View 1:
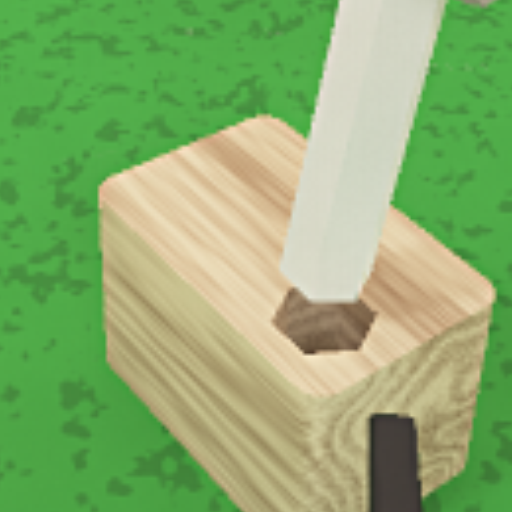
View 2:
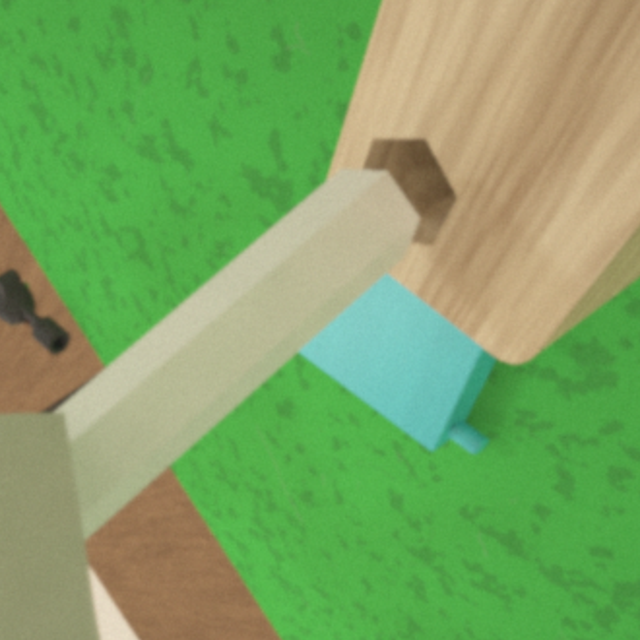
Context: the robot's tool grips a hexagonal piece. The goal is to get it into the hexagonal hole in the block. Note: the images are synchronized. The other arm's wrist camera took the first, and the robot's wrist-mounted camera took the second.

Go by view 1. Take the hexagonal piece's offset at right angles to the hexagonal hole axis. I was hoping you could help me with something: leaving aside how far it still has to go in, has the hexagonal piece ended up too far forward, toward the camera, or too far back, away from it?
back

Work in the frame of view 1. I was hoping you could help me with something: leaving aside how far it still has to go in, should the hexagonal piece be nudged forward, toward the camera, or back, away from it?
forward

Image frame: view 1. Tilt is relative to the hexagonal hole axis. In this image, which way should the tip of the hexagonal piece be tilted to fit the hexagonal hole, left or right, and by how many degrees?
Right, 7.4 degrees

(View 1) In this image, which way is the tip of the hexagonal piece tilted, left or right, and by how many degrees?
Left, 7.4 degrees

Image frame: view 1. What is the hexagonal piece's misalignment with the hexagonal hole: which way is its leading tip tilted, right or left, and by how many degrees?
Left, 7.4 degrees
